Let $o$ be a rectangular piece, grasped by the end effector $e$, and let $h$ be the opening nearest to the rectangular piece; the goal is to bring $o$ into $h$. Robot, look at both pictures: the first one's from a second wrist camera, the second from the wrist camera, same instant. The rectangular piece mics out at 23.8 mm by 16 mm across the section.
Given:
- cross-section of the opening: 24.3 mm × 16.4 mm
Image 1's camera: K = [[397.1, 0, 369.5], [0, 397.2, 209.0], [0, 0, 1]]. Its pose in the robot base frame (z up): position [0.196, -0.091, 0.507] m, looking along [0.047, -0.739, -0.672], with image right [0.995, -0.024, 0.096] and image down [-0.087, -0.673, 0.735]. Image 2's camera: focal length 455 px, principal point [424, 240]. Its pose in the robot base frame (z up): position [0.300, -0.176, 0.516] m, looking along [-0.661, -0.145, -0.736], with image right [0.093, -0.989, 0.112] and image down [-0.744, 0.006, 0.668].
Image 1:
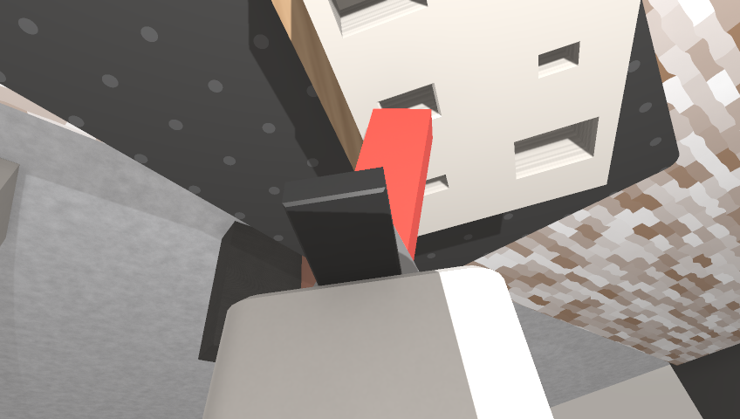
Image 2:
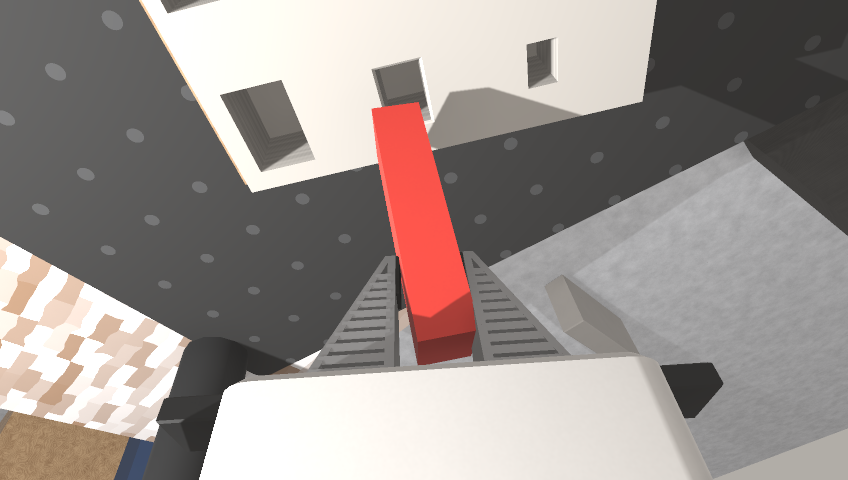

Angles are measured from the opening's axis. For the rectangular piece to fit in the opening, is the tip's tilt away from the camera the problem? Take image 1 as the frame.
No

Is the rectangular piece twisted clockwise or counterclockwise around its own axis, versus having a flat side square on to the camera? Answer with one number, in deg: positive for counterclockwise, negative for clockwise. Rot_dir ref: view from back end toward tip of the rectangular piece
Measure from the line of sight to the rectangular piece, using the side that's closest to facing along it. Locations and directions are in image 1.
+15

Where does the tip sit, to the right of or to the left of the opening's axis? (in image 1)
left

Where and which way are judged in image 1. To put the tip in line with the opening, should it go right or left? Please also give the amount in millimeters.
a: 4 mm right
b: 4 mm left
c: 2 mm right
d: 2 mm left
a

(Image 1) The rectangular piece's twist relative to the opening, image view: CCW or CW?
CW

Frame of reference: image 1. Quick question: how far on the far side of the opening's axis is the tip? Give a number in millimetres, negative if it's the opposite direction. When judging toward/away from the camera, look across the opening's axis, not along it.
-5
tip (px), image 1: [403, 123]
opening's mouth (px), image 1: [409, 109]
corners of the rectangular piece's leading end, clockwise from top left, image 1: [373, 108], [431, 109], [432, 138], [378, 137]
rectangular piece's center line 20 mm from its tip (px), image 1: [395, 158]
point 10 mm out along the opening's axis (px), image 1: [413, 122]
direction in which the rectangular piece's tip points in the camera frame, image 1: [0.20, -0.80, 0.56]
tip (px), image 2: [396, 130]
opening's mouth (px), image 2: [404, 97]
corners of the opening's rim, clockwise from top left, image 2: [374, 71], [419, 60], [431, 120], [391, 130]
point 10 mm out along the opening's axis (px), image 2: [406, 109]
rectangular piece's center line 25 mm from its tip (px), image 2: [409, 186]
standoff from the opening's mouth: 16 mm
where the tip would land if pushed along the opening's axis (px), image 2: [393, 110]
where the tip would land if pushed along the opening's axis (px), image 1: [398, 103]

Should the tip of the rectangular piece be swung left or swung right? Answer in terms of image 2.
It should be swung right.

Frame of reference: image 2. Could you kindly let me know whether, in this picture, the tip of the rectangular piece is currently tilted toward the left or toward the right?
The tip is tilted toward the left.
